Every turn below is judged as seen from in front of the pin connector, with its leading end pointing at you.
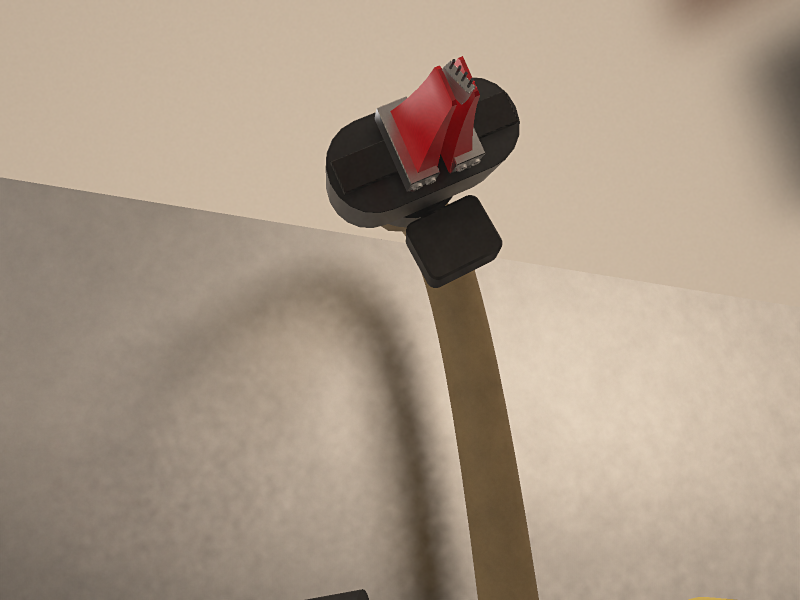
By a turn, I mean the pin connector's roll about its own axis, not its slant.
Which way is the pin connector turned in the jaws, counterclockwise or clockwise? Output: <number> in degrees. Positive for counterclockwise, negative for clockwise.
21
